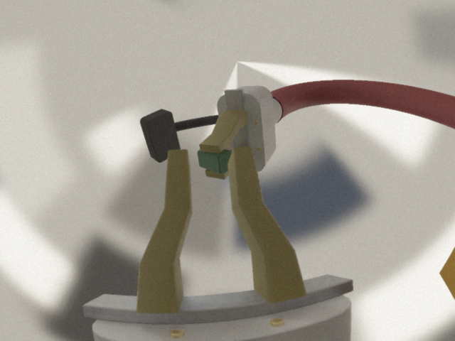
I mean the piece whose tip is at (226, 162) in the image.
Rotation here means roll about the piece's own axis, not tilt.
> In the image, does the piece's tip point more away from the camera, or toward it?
toward
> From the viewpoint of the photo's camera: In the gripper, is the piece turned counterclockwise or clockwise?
clockwise
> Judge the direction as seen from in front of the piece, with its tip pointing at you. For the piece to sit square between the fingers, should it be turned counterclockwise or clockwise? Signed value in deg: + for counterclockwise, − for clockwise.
7
